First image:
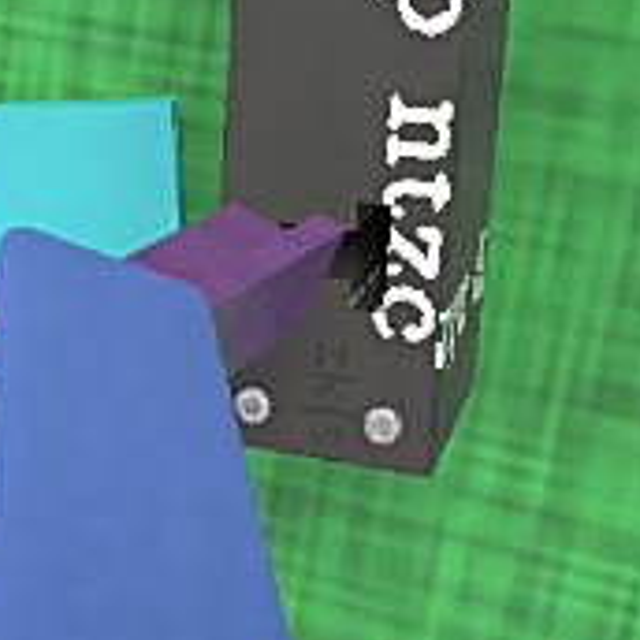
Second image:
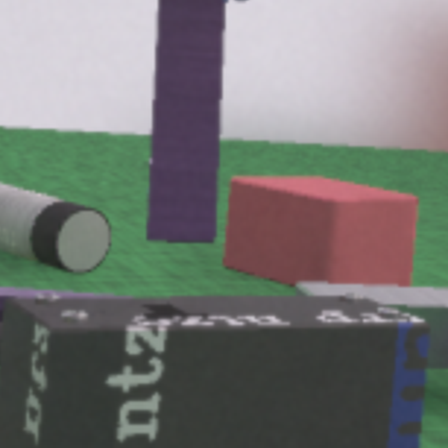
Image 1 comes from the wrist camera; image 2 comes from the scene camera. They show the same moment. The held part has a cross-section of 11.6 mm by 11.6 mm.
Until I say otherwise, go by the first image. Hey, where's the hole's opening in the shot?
(332, 253)
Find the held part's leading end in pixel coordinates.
(276, 248)
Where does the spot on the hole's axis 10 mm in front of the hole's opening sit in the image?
(311, 275)
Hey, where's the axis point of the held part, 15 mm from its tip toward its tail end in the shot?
(219, 282)
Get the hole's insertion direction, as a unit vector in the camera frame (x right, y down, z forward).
[0.38, -0.19, 0.91]
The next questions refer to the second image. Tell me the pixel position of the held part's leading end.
(179, 241)
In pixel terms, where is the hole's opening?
(166, 310)
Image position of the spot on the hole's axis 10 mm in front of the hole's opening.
(172, 251)
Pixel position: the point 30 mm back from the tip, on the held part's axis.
(188, 66)
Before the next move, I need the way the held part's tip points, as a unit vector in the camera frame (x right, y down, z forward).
[-0.03, 0.99, -0.16]
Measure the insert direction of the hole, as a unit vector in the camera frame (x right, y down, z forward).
[-0.09, 0.99, -0.06]
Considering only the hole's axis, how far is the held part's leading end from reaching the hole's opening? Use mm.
11.1 mm
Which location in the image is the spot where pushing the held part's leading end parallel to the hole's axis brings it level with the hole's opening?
(173, 306)
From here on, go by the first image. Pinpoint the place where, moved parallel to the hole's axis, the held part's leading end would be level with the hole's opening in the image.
(301, 225)
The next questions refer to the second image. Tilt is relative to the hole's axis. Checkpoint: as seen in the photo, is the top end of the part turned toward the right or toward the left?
left
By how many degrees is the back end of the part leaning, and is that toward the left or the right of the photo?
3°, toward the left.
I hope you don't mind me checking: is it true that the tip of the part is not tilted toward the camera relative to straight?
No
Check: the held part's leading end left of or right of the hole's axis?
Right
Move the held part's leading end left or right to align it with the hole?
Left
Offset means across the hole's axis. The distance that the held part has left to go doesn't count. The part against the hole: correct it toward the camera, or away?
toward the camera
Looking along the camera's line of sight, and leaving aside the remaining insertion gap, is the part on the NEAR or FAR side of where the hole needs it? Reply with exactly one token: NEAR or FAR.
FAR
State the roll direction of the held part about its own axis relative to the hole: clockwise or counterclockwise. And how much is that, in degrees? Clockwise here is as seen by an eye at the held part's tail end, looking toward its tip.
Clockwise, 20°
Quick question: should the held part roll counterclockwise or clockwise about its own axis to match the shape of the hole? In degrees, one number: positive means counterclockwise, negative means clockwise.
20
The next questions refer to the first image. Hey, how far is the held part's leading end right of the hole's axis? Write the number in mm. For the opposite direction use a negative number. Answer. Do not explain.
-3.5
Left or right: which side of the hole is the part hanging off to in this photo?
left
